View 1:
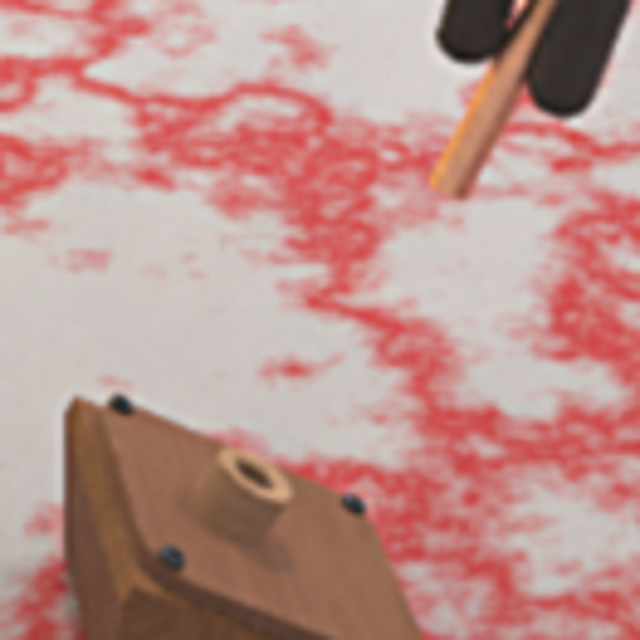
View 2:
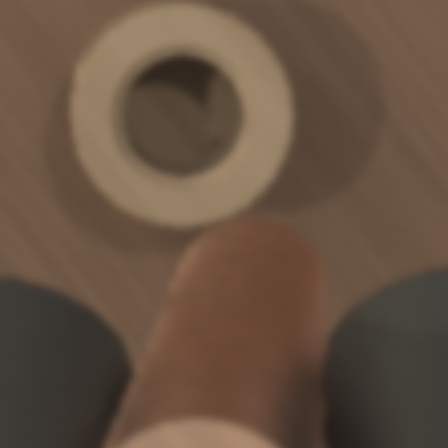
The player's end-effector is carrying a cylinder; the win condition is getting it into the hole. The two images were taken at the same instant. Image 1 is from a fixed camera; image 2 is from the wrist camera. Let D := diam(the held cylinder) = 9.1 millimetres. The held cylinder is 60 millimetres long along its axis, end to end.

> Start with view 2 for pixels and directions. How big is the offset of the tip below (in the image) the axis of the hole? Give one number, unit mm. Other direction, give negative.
4
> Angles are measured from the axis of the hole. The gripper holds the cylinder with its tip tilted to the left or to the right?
The tip is tilted to the right.
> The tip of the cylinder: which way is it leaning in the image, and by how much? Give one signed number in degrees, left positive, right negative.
-6°
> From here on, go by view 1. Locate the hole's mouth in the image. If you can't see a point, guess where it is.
[256, 473]
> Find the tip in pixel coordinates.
[447, 190]
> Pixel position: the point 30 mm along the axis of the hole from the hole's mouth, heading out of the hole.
[327, 369]
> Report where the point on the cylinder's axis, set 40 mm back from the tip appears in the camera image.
[536, 24]
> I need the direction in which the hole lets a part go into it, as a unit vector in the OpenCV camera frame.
[-0.50, 0.78, 0.38]
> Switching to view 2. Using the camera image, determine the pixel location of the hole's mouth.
[183, 117]
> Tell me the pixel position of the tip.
[251, 293]
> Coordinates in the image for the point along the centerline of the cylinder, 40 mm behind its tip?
[221, 430]
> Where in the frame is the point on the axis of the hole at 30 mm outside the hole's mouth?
[202, 151]
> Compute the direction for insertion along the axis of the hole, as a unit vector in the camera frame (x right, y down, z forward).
[-0.09, -0.21, 0.97]
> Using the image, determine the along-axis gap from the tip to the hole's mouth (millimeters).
80 mm
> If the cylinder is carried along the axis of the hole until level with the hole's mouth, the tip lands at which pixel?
[184, 157]
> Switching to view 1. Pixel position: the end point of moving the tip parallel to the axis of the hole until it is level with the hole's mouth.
[251, 477]
